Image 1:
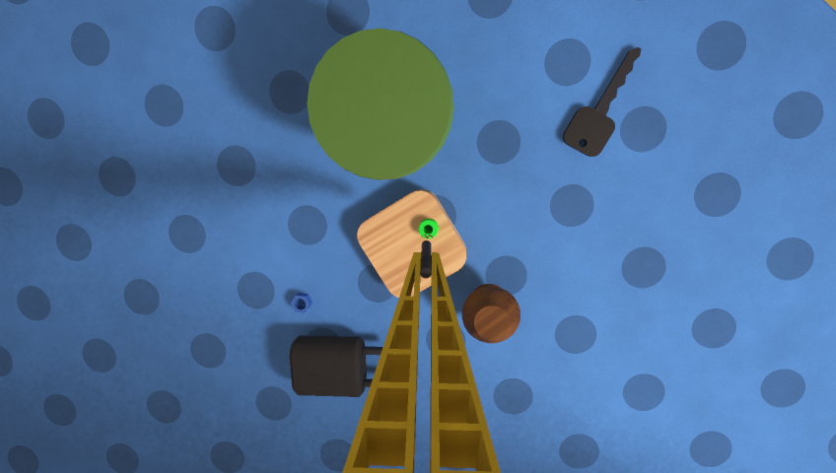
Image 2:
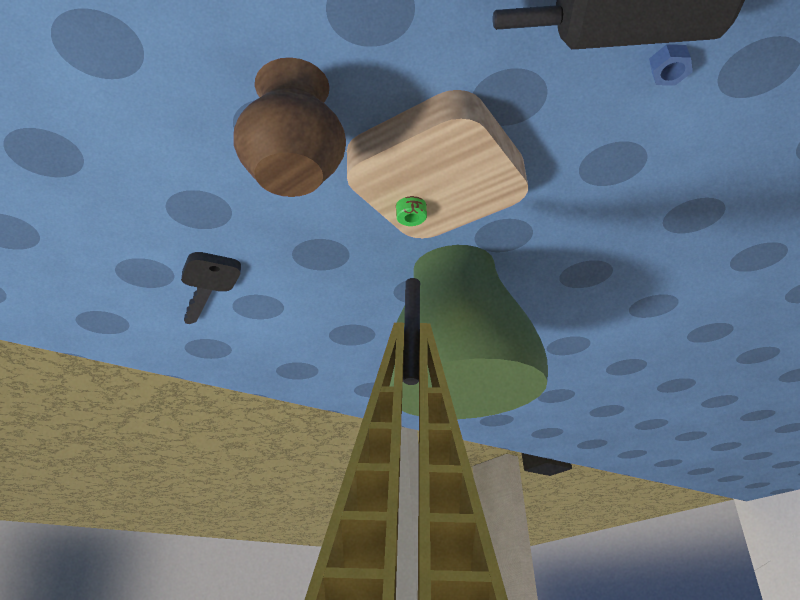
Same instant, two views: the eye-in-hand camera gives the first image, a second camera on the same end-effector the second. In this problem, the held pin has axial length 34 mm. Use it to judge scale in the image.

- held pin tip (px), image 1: [426, 244]
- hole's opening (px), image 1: [428, 229]
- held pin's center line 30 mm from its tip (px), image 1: [425, 269]
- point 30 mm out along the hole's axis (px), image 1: [422, 241]
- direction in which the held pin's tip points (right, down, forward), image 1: [0.02, -0.30, 0.95]
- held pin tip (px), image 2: [412, 281]
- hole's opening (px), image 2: [411, 218]
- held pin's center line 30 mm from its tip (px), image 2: [411, 369]
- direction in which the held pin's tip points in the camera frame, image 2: [0.03, -0.81, 0.59]
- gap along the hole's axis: 25.1 mm
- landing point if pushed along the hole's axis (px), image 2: [408, 213]
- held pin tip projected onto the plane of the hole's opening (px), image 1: [430, 234]
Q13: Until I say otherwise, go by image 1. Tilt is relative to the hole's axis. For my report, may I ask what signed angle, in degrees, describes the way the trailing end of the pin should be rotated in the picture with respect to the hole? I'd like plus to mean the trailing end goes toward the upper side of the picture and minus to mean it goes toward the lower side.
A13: +7°
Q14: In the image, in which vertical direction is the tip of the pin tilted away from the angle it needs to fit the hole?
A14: Up
